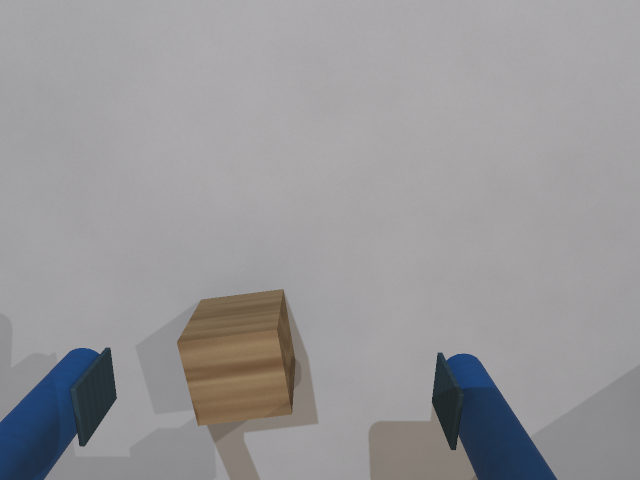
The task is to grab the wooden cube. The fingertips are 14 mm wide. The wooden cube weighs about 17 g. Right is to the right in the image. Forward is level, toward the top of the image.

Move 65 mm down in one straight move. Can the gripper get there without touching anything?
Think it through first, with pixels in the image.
Path of the gripper's tip: (275, 375) to (289, 276)
Height above the table: 56 mm to -9 mm
After 56 mm, a finger hits the table at (398, 269).
Answer: No
